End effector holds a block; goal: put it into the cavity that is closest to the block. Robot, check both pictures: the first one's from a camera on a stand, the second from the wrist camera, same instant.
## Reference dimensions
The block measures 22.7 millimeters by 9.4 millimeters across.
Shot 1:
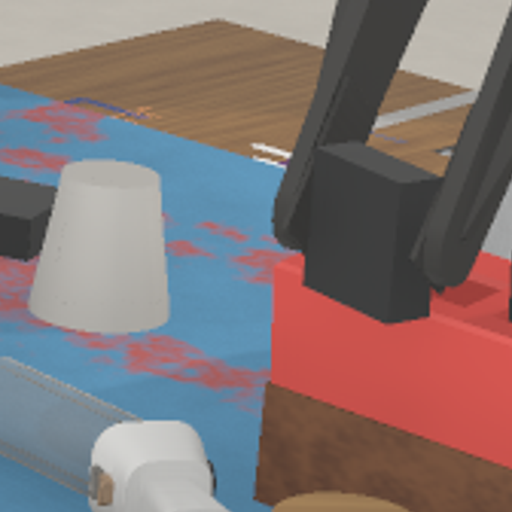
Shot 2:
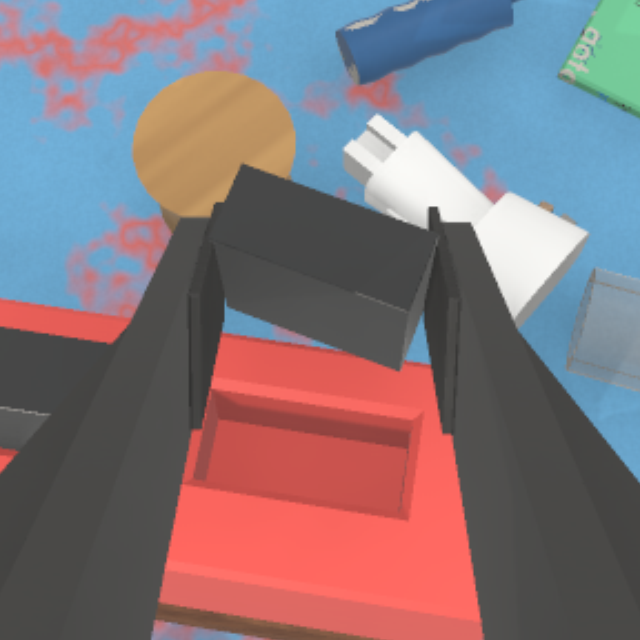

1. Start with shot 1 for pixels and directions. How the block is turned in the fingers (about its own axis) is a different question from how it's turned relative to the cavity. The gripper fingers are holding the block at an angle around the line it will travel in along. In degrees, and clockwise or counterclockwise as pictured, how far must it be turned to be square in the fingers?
20 degrees, counterclockwise
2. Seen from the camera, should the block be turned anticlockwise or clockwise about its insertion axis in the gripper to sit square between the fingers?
Anticlockwise
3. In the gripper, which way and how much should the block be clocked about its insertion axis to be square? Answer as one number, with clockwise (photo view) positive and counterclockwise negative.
-20°
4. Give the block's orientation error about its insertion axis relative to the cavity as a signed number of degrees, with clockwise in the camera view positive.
12°
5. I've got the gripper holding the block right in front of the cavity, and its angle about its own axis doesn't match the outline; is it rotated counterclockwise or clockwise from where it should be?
It's rotated 12° clockwise from where it should be.
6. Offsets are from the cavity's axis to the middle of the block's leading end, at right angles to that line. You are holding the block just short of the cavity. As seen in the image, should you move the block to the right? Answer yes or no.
Yes
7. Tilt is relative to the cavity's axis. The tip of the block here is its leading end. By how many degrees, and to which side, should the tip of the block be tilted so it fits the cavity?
4° to the right
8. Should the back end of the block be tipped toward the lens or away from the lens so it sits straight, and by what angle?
Toward the lens, 5°
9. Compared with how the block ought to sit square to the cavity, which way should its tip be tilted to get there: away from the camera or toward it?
Away from the camera
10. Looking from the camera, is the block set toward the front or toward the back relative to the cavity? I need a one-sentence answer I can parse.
It is set toward the front.
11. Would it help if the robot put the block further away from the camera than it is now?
Yes
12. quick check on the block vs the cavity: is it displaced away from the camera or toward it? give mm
toward the camera, 14.4 mm
